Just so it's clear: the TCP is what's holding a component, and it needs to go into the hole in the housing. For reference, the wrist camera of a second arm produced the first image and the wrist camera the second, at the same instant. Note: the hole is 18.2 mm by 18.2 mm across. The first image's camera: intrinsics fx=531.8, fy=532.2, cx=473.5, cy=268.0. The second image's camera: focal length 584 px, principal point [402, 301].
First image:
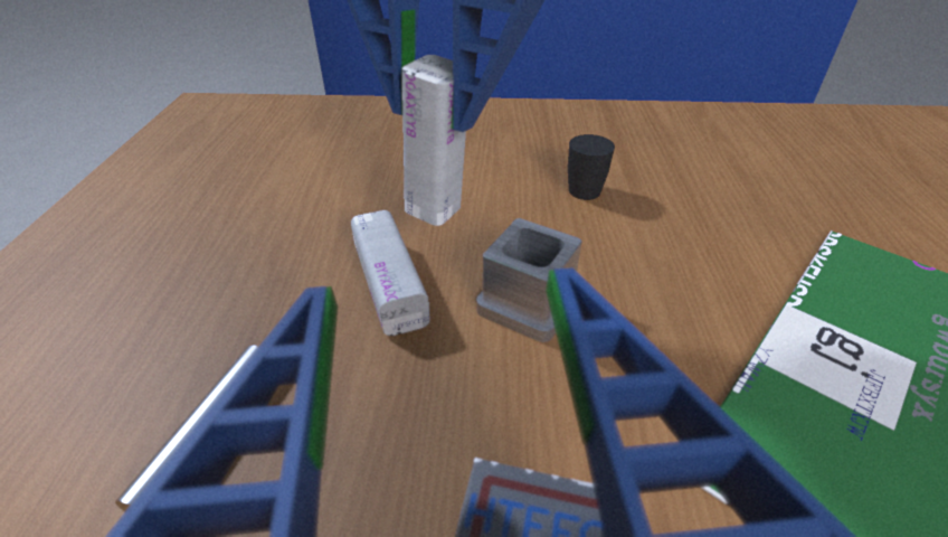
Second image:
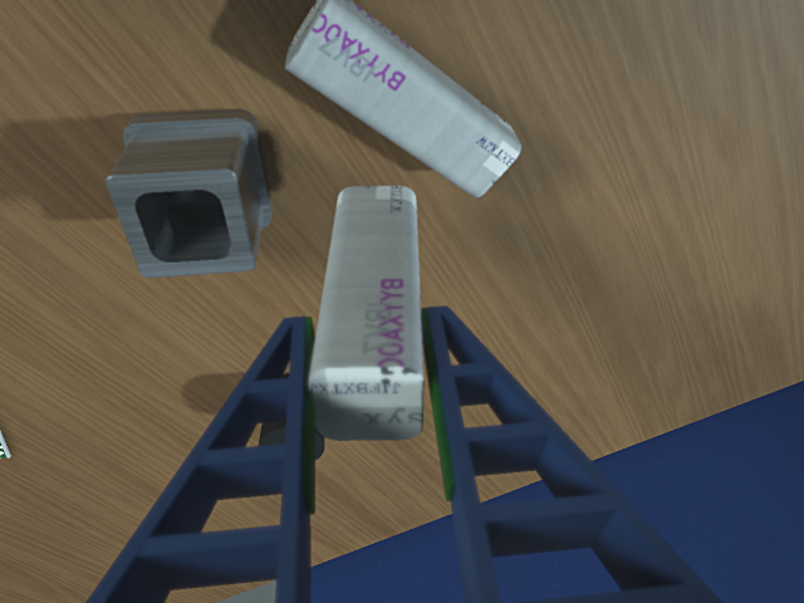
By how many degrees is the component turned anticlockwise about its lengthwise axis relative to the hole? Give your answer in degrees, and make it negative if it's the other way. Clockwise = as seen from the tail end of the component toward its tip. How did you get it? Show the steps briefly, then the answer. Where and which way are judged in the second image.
Across its tip, its midline runs from [340, 220] to [416, 219]
Matched to the hole, that would run from [340, 220] to [416, 219]
So it's rolled about 0°
Final answer: 0
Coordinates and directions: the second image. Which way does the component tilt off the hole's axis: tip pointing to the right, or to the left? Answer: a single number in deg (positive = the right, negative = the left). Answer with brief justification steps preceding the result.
Tip at [378, 219]
50 mm back along its center line: [368, 389]
If it were straight, that would be at [398, 388]
The difference has a component of 27.9 px to the left
At about 6.2 px/mm, that's 27.9 / 6.2 = 4.5 mm
Its tail end leans asin(4.5 / 50) = 5° that way, so its tip points to the right
Final answer: 5
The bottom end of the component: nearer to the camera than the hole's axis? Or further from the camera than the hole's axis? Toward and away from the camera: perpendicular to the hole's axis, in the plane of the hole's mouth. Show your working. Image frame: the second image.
The second image: tip at [378, 219], hole at [185, 227]
The first image: tip at [432, 208], hole at [533, 246]
Let g be the gap along the axis, d the offset away from the second image's camera, and s the offset to the right in the second image
s ≈ 41.3 mm
In the second image it looks -15.8 mm out along the axis: 0.58 g + 0.79 d - 0.21 s = -15.8
In the first image it looks -38.8 mm across the axis (right is positive): 0.6 d - 0.8 s = -38.8
Solving: g = 0.8 mm, d = -9.6 mm
Final answer: Nearer
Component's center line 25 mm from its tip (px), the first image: [434, 150]
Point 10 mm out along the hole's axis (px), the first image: [535, 223]
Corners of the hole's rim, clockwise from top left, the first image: [521, 225], [568, 241], [545, 270], [497, 252]
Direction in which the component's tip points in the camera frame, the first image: [-0.08, 0.72, 0.69]
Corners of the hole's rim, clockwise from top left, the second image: [129, 193], [218, 188], [235, 258], [154, 264]
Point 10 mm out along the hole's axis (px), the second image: [176, 254]
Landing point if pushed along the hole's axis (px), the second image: [377, 217]
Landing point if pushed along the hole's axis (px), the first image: [432, 210]
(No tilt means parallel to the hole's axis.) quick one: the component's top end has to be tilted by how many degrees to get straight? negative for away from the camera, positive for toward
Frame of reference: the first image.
-3°
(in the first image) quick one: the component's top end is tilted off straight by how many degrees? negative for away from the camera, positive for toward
+3°
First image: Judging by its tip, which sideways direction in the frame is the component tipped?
Left
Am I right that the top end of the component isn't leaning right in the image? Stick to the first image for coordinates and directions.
No
